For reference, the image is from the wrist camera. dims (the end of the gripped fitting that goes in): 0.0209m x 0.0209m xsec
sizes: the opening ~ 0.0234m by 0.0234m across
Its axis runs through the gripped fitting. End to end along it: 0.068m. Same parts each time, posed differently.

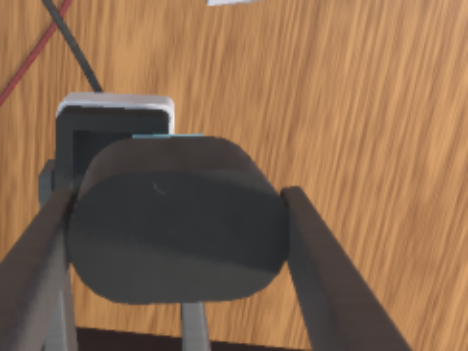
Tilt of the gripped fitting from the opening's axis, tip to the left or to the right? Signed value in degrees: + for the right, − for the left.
-2

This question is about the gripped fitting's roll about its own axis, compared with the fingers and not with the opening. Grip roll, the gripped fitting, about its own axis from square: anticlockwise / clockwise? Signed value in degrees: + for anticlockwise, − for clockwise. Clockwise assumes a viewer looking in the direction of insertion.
0

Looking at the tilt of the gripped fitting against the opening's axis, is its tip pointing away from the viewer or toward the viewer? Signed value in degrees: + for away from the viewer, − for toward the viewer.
7
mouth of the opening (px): [110, 169]
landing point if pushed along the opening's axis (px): [168, 165]

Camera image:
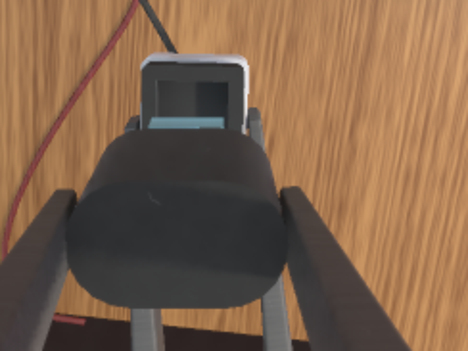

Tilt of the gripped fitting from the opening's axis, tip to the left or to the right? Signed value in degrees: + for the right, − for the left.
-2

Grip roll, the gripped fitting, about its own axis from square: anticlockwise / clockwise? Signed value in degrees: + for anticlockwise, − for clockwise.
0

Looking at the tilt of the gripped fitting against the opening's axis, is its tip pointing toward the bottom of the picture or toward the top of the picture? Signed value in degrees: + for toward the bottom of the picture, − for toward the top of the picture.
-3
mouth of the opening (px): [191, 116]
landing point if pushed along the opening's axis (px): [192, 133]

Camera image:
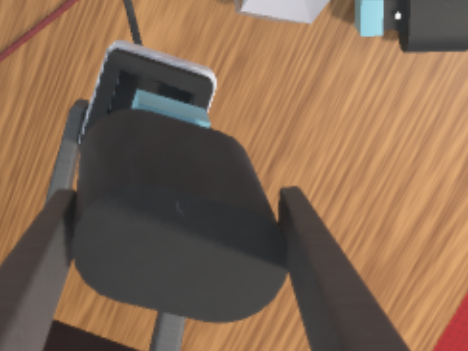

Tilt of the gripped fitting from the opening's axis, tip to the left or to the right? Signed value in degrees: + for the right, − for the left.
-5

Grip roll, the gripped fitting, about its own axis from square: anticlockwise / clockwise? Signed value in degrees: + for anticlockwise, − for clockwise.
-20

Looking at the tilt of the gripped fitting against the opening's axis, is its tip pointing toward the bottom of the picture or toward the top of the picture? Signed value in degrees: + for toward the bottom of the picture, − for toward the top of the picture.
-11
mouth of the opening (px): [146, 118]
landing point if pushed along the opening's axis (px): [160, 124]

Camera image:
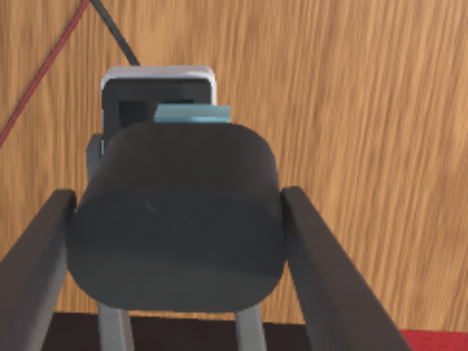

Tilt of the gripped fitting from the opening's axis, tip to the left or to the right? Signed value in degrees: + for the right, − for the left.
4

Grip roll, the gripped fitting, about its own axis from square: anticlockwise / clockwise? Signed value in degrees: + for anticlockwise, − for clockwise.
0

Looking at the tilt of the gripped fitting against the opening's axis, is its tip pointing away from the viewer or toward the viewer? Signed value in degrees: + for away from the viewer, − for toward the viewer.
-5
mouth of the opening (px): [157, 137]
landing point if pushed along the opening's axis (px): [194, 129]

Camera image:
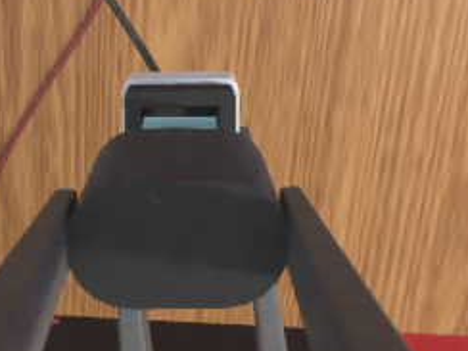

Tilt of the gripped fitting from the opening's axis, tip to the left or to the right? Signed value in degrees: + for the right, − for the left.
0

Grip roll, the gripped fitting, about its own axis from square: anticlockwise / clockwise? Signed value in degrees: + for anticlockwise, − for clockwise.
0

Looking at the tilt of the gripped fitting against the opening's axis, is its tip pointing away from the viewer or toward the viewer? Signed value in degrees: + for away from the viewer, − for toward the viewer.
0
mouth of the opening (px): [180, 144]
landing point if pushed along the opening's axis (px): [180, 144]

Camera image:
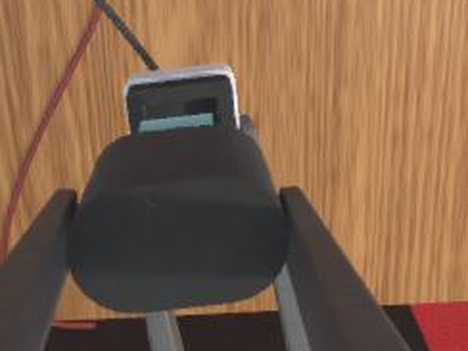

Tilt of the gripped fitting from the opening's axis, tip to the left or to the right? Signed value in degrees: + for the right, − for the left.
0

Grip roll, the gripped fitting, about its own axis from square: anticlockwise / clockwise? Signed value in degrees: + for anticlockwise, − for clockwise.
6

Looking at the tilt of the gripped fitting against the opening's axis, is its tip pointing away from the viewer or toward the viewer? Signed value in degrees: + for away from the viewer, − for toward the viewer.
0
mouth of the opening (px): [184, 137]
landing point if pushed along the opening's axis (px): [181, 136]

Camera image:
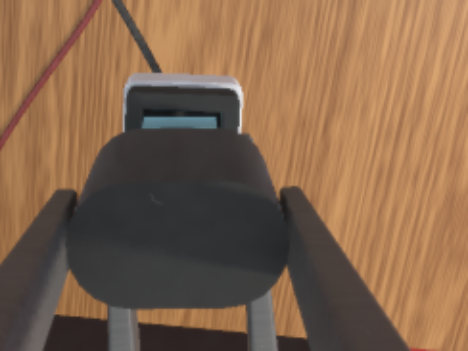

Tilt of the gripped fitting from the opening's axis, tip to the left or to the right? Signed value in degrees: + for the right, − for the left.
0

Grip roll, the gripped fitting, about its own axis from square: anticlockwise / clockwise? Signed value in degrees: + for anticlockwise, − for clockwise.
0

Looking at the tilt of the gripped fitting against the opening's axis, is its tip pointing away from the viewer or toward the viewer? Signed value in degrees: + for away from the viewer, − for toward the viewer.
0
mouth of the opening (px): [181, 149]
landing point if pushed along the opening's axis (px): [180, 150]

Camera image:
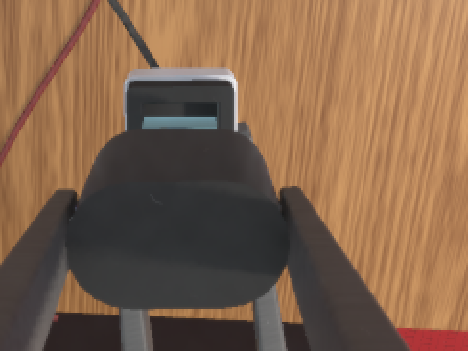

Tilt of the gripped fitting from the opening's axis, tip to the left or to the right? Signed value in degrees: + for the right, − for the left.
0

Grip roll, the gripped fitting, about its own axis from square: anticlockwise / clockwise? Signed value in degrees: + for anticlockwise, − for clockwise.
0

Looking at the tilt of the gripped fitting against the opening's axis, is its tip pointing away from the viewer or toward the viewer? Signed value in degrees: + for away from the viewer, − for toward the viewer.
0
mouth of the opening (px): [180, 139]
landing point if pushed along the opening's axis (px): [180, 140]
